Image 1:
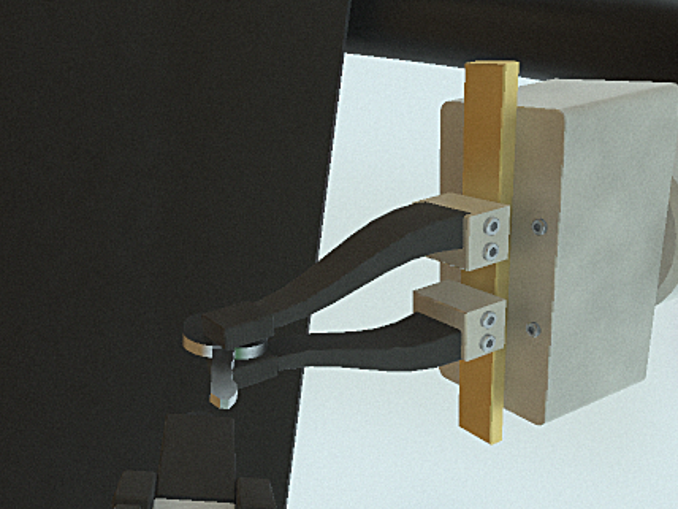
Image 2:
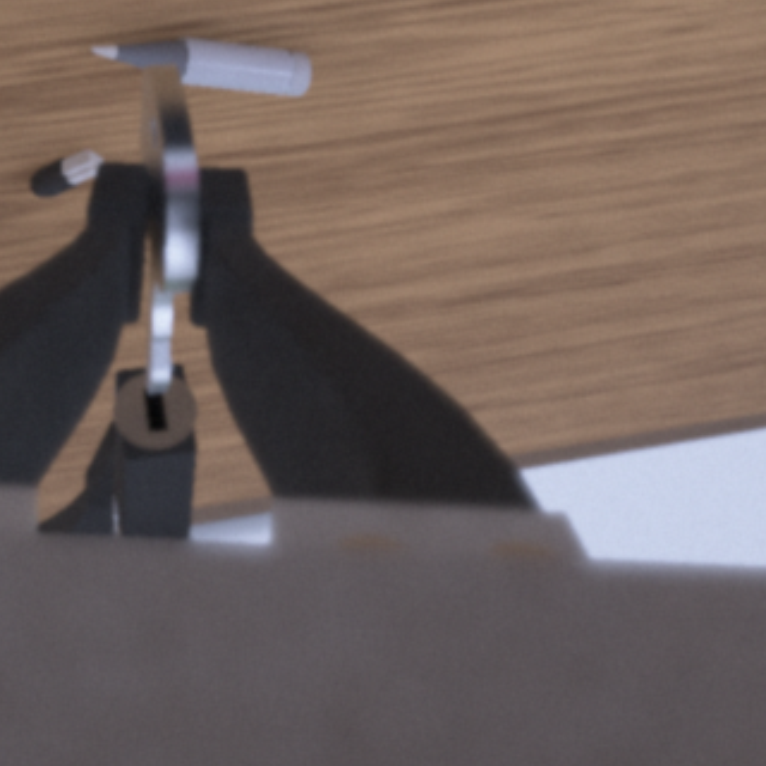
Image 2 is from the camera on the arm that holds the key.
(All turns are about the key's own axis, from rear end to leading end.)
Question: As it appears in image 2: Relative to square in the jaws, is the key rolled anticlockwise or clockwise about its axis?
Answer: anticlockwise
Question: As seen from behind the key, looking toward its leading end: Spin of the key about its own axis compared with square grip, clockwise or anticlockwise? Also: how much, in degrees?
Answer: anticlockwise, 10°
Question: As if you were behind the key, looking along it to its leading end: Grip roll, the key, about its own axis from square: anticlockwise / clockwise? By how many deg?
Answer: anticlockwise, 10°
